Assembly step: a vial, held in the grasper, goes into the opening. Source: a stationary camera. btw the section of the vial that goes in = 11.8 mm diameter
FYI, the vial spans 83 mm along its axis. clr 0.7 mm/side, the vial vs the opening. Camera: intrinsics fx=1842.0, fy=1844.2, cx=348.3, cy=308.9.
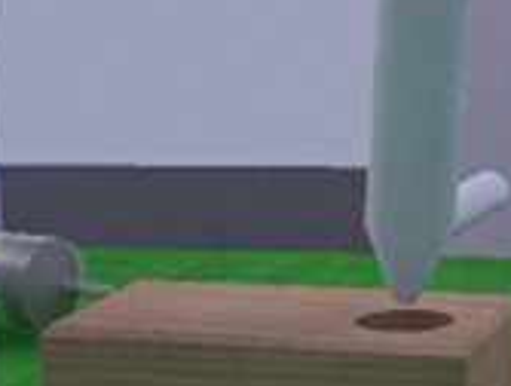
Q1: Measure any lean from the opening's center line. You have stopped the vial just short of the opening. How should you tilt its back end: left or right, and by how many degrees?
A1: Left, 5°
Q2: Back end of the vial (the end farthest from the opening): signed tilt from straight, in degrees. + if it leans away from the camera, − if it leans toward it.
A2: -8°
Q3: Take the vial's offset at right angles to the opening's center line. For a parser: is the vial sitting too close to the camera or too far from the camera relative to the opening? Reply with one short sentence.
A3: It is too far from the camera.
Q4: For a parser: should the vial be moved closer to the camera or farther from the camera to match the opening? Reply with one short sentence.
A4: It should be moved closer to the camera.
